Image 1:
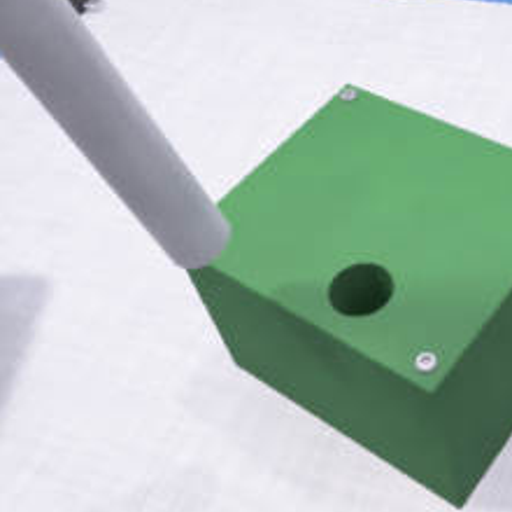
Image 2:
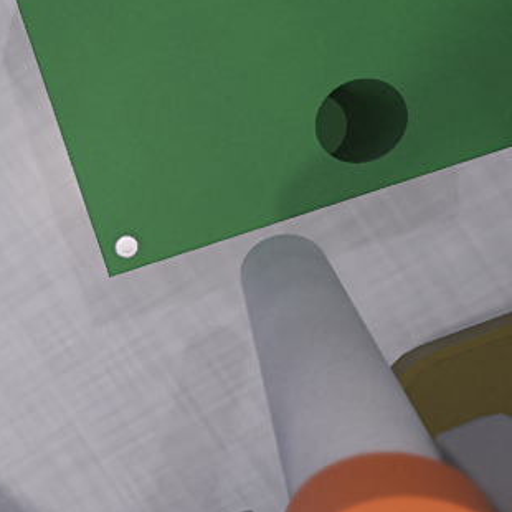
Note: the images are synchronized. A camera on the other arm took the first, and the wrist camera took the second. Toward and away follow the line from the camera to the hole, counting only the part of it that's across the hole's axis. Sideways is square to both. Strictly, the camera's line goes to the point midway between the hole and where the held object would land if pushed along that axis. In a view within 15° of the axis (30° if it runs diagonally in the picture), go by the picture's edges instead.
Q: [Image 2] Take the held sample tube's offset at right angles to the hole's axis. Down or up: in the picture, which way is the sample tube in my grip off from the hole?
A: down

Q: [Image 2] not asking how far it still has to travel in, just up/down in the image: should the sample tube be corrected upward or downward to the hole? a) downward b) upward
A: b

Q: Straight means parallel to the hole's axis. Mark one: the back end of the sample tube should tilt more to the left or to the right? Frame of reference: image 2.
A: right

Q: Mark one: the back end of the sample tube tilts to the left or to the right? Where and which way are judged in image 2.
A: left

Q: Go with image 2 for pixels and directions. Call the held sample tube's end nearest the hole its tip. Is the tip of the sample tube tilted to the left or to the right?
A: The tip is tilted to the right.

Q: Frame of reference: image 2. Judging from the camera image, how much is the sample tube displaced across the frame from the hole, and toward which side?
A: 16.1 mm toward the left

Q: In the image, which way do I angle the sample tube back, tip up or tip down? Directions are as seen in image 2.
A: Tip down
